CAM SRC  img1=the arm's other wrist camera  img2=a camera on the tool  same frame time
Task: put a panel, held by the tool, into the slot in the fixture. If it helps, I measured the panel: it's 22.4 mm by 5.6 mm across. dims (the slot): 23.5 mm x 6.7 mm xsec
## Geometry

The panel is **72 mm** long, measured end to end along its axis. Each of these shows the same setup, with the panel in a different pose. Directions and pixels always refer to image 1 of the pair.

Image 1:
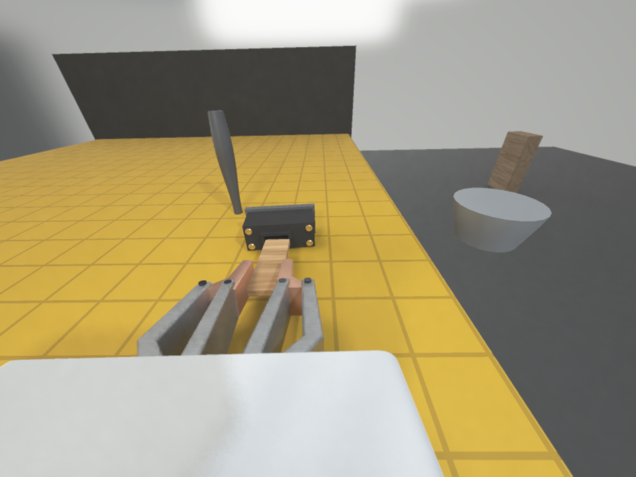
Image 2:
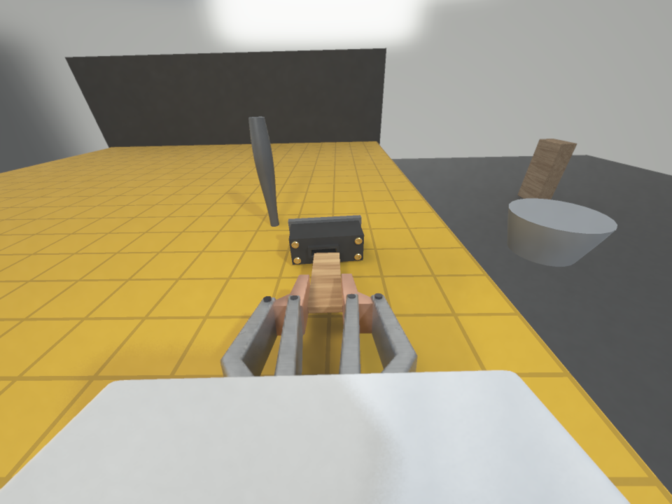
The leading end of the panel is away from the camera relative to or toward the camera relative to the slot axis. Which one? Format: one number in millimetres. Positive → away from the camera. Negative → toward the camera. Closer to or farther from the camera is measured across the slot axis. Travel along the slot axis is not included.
-2.7
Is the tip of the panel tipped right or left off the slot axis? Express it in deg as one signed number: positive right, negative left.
5
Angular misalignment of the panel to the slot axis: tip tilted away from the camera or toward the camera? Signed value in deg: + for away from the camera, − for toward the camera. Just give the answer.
4
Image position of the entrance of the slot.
(276, 239)
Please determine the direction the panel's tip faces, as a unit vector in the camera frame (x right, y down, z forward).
[-0.02, -0.47, 0.88]

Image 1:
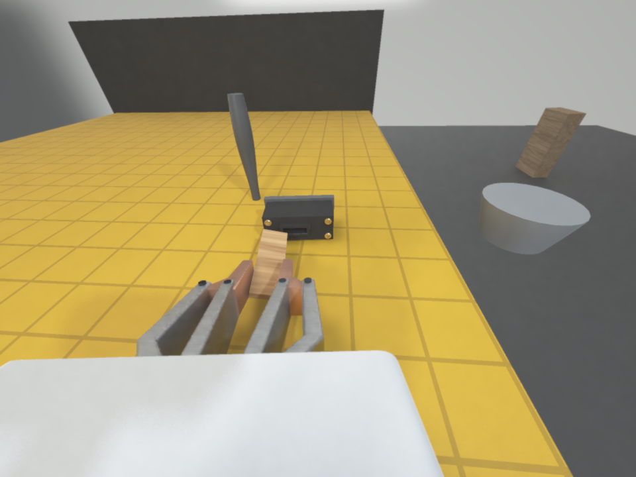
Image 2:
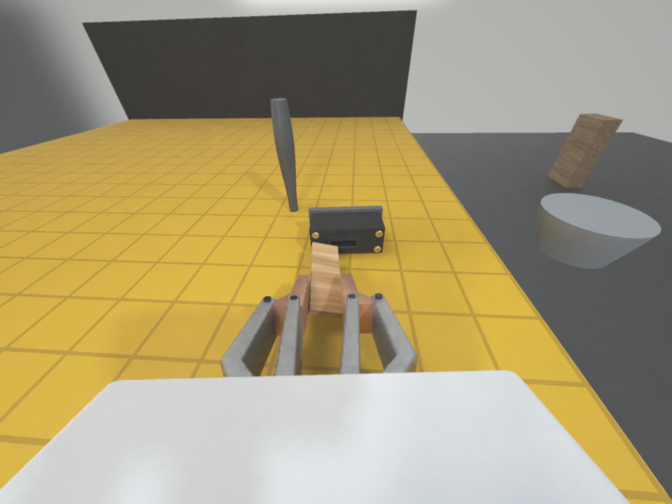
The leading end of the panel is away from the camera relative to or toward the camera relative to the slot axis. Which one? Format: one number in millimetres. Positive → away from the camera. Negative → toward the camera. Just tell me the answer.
-2.6
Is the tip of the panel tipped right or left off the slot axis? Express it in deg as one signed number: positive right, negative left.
-2
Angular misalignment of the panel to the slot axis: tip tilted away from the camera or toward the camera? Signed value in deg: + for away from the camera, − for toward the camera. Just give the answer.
-1
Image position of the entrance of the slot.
(294, 231)
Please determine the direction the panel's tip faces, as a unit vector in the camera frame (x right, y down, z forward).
[-0.05, -0.63, 0.77]
